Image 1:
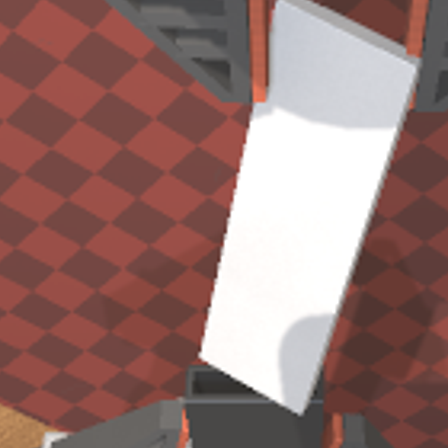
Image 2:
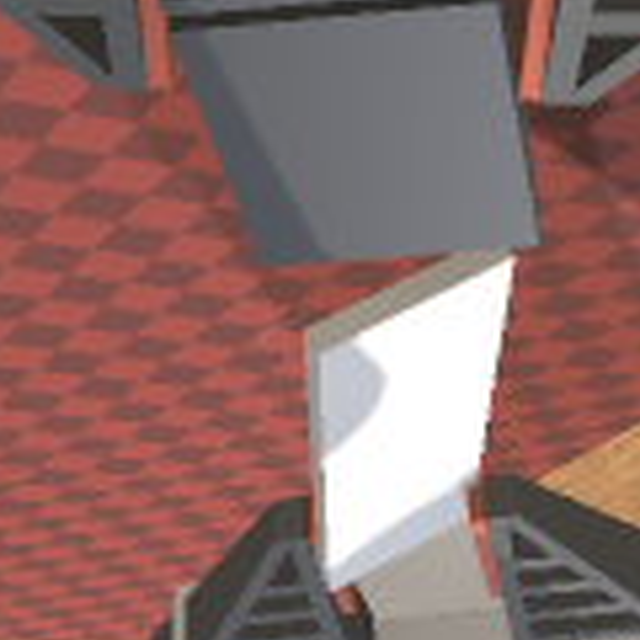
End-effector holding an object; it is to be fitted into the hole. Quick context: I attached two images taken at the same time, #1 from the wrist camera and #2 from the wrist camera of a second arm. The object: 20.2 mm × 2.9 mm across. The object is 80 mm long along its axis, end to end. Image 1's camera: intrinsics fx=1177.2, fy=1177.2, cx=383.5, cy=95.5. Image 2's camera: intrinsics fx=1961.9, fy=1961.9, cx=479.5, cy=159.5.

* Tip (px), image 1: (254, 381)
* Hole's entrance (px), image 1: (254, 382)
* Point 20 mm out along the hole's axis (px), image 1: (252, 330)
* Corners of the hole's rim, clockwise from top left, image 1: (193, 370), (316, 370), (316, 394), (191, 395)
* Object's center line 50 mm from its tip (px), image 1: (307, 185)
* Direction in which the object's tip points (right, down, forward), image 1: [-0.23, 0.72, 0.66]
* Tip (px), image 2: (410, 292)
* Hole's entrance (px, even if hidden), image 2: (400, 225)
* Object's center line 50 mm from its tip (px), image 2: (399, 469)
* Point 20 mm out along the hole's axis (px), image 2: (431, 340)
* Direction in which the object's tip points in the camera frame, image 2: [0.05, -0.46, -0.89]
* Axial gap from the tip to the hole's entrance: 7 mm
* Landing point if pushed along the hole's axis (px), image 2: (398, 251)
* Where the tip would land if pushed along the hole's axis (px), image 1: (254, 397)

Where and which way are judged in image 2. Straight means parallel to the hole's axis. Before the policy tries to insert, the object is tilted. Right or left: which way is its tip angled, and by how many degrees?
Right, 8 degrees

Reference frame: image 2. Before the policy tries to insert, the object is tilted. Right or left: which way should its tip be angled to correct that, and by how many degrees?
Left, 8 degrees

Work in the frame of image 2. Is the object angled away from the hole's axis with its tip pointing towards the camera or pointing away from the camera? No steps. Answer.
Towards

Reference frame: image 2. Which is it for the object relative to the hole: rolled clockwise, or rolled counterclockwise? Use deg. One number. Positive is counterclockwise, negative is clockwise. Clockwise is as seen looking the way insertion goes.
-29

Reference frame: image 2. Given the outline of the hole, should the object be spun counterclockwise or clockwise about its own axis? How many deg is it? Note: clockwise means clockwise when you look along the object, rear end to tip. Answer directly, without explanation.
Counterclockwise, 29°

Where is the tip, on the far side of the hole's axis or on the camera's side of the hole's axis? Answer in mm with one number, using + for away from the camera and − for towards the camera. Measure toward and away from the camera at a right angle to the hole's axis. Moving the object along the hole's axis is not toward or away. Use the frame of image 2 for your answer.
-3

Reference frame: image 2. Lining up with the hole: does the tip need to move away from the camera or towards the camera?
Away

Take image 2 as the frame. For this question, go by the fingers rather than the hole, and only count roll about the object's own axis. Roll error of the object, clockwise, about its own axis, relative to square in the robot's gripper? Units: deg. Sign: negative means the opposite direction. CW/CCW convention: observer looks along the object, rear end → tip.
26
